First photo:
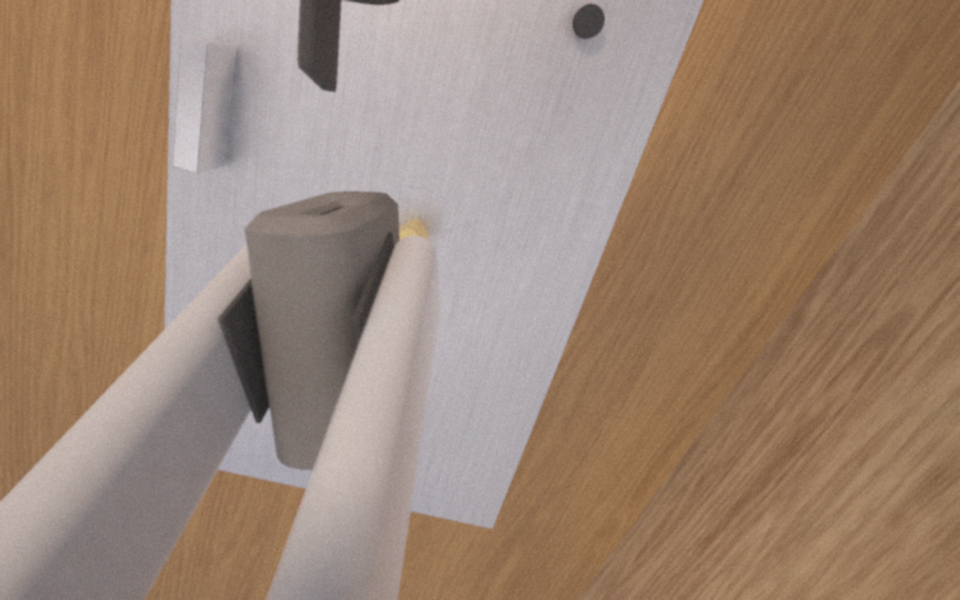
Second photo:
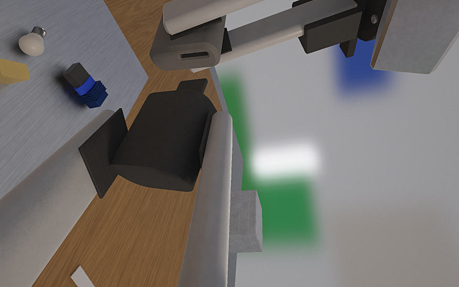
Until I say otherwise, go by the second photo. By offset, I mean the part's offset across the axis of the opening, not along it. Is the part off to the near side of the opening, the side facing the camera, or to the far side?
near

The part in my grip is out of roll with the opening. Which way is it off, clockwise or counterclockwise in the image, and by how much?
Counterclockwise, by 10°.

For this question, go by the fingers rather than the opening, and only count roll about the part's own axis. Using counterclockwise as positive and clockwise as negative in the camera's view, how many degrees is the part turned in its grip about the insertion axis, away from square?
+20°

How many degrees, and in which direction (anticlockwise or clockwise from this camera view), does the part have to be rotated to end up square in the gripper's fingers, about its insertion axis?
20°, clockwise

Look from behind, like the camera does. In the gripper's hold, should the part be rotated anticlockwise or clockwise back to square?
It should be rotated clockwise by 20 degrees.

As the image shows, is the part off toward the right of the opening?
Yes

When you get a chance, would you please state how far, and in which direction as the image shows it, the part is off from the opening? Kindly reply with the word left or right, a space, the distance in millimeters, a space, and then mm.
right 3.2 mm

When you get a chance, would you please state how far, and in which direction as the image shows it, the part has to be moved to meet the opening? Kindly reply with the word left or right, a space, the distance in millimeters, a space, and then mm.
left 3.2 mm

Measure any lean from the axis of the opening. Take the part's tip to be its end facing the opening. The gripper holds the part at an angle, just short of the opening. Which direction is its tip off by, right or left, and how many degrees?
Right, 9 degrees
